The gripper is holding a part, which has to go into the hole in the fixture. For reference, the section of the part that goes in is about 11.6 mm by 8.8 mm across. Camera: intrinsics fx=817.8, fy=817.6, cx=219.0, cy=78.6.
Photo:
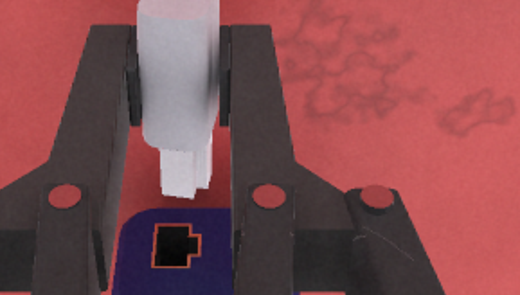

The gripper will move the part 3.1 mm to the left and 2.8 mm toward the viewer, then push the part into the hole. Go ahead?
Not yet. Tilt the part's tail end 2.1 degrees away from the viewer, pivoting on its leading end. Twist it 10.3 degrees anticlockwise, as seen from its tail end. Then make that move, and push it straight in.

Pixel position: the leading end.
(183, 178)

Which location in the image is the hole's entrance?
(172, 245)

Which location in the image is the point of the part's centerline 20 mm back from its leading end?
(181, 103)

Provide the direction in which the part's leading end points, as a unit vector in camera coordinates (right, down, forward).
[-0.01, 0.80, 0.60]

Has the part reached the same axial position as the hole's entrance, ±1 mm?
no

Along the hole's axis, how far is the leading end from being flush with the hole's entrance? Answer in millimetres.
16.8 mm

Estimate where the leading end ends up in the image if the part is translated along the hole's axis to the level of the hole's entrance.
(185, 235)

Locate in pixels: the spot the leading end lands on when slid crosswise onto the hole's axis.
(169, 187)
